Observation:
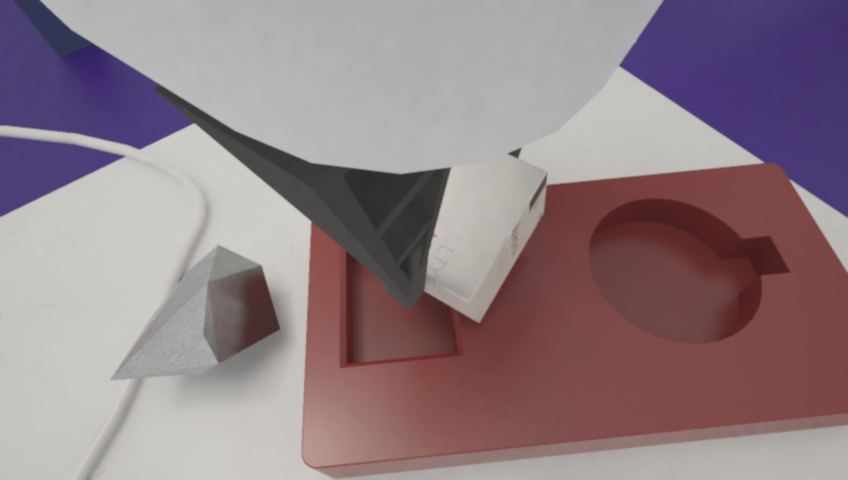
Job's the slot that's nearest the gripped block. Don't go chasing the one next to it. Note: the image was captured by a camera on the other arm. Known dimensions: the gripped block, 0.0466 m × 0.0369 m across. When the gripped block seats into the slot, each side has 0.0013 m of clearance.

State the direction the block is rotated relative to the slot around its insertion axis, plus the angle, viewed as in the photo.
clockwise, 39.0°
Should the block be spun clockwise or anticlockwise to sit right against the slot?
anticlockwise
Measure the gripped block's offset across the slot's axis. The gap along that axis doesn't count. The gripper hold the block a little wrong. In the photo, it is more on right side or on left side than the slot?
Right side
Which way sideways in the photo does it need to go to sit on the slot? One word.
left
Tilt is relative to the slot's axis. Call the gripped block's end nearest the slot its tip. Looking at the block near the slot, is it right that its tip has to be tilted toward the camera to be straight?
Yes
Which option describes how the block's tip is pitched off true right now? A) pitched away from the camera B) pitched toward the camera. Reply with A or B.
A
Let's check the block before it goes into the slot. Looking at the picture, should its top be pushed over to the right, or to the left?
Right
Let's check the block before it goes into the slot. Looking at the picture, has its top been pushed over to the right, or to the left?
Left
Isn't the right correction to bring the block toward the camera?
Yes
